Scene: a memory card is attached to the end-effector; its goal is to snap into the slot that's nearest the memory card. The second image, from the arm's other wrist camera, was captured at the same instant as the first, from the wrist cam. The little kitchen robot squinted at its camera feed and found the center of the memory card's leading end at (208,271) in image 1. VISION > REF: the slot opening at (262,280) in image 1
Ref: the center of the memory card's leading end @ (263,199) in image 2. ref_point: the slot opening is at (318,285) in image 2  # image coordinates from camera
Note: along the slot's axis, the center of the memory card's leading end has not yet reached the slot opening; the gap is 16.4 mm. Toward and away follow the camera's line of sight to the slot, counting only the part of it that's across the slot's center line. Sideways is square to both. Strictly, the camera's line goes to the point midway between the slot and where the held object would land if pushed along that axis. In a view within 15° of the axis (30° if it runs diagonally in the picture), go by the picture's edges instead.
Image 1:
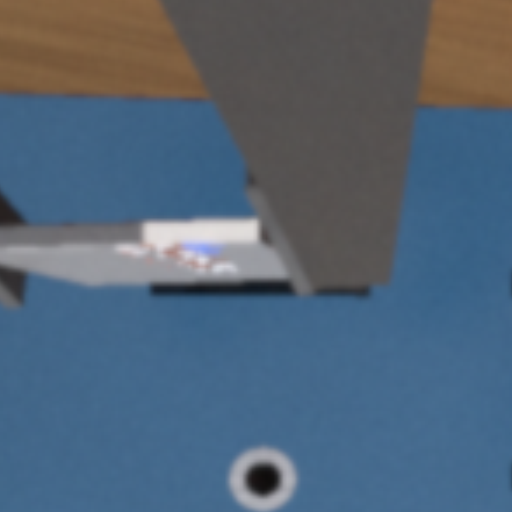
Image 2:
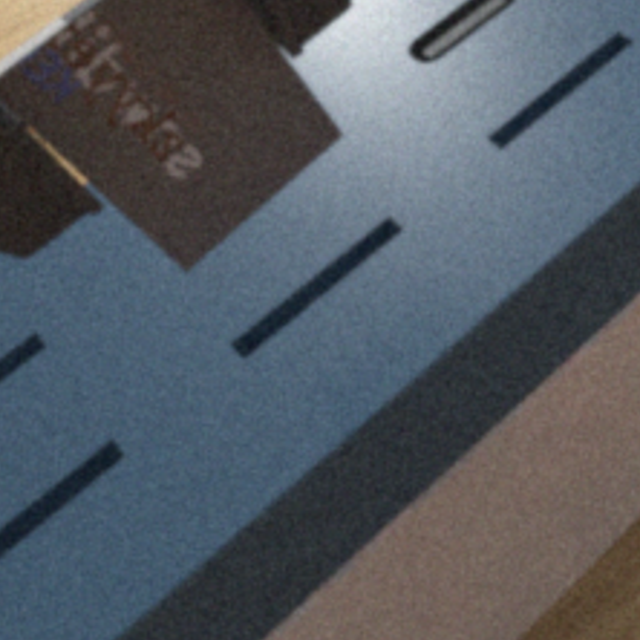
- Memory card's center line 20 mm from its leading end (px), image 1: (152,250)
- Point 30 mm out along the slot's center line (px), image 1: (182,251)
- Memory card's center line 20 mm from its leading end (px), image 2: (162,86)
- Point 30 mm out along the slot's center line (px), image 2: (193,133)
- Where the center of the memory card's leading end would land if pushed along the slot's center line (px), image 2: (325,276)
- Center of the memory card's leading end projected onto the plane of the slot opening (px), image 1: (249,285)

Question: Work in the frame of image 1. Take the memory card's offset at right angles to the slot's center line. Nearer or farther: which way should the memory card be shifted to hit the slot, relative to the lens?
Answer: Nearer

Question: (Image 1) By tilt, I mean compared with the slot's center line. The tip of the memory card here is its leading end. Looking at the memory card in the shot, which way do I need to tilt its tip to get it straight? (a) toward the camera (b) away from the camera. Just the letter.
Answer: a

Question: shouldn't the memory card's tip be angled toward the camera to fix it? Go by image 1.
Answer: yes

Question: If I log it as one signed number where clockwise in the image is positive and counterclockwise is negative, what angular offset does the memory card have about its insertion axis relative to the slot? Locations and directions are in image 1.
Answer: -3°

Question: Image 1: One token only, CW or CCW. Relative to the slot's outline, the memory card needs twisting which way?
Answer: CW

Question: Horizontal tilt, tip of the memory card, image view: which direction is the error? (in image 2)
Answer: Right
